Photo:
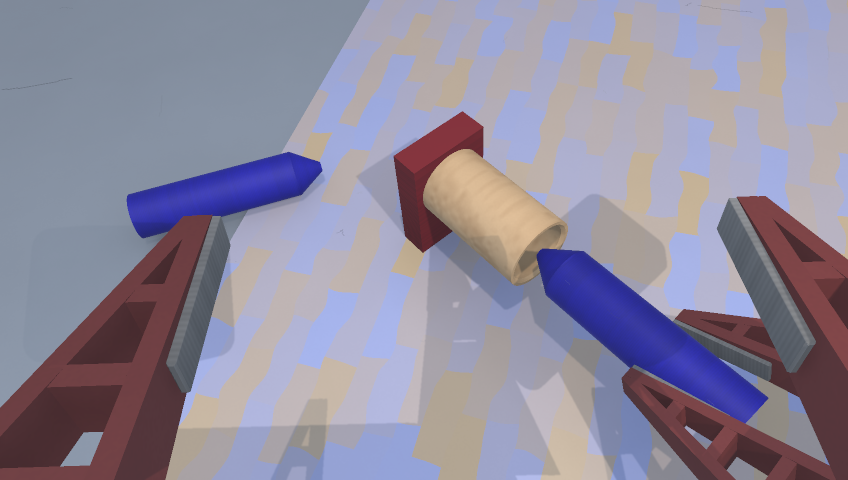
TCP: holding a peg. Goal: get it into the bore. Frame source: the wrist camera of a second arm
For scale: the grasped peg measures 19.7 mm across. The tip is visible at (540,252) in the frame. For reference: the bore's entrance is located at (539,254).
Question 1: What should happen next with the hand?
It's lined up and straight, so push it straight in.
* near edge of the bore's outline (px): (530,246)
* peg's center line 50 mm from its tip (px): (657,349)
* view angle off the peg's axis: 70 deg
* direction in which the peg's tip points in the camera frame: [-0.64, -0.60, 0.47]
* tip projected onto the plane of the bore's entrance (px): (540,252)
